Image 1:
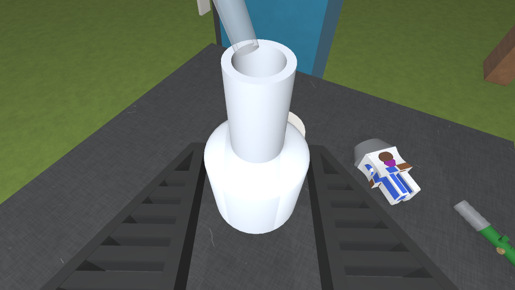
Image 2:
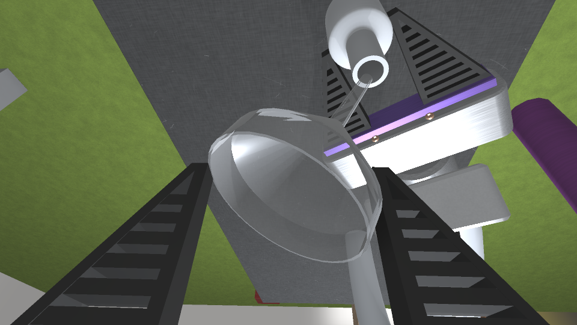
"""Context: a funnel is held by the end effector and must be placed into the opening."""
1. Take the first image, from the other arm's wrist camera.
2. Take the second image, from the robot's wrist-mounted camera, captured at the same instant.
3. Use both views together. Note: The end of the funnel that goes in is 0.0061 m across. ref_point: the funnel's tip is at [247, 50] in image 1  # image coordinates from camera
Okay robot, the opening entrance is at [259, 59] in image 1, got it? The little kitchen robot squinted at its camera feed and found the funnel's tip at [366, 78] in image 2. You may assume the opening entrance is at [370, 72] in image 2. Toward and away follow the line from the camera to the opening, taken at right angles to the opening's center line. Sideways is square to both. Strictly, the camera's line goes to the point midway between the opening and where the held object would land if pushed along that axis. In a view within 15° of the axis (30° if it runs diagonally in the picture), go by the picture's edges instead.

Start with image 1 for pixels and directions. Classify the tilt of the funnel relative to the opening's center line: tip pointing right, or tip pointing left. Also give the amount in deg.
right, 20.5°
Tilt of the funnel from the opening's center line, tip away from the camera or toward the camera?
toward
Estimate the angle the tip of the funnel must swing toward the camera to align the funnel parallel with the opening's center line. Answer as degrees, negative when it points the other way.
-17.3
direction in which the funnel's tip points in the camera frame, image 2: [0.48, -0.64, 0.60]
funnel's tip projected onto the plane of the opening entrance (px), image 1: [247, 61]
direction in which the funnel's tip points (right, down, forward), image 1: [0.34, 0.76, 0.56]
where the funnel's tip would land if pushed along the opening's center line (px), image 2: [366, 76]
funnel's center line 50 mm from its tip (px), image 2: [321, 145]
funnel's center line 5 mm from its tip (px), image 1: [237, 24]
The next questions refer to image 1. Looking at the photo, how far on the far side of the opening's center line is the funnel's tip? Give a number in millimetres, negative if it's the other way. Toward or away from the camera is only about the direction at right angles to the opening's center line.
-0.5
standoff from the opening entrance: 2.4 mm
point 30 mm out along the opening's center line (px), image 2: [384, 113]
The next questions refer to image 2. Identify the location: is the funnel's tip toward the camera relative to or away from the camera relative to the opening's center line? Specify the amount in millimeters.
away, 0.9 mm
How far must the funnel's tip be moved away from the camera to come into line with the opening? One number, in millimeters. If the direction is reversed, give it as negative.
-0.9
